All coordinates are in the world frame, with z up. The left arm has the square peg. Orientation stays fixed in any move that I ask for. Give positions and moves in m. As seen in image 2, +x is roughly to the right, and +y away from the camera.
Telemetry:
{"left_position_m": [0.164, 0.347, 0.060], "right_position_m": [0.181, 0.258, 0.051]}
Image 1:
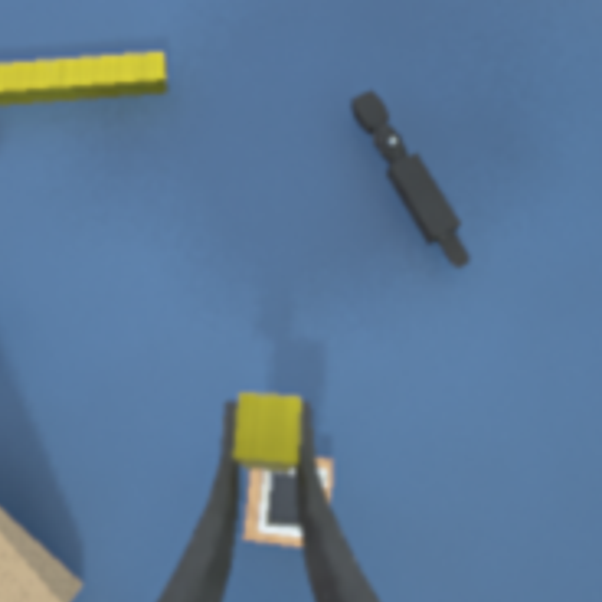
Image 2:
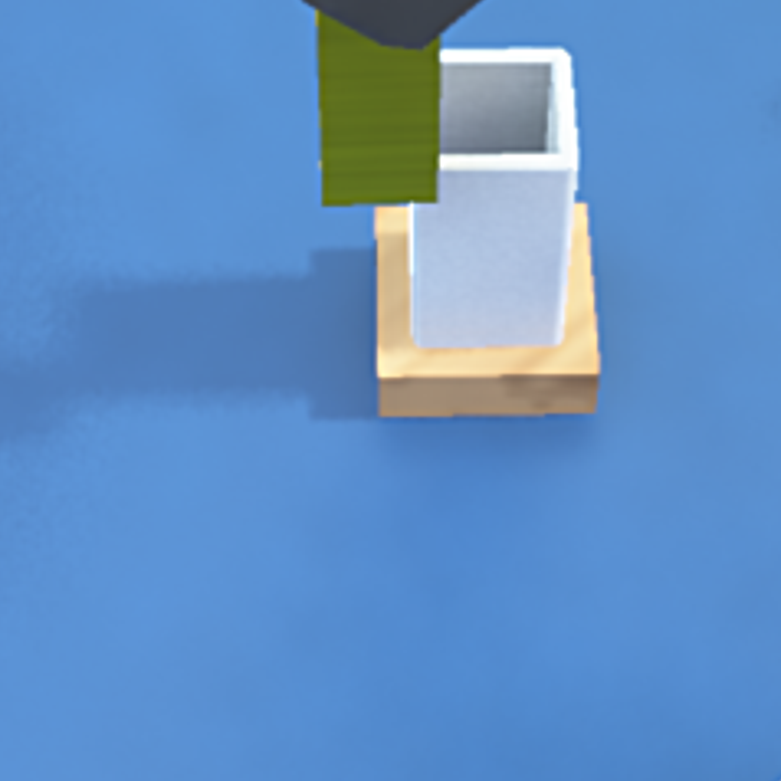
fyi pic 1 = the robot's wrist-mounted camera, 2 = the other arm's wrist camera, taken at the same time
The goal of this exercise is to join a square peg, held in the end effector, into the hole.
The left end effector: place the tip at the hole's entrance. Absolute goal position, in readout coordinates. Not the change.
[0.175, 0.354, 0.060]
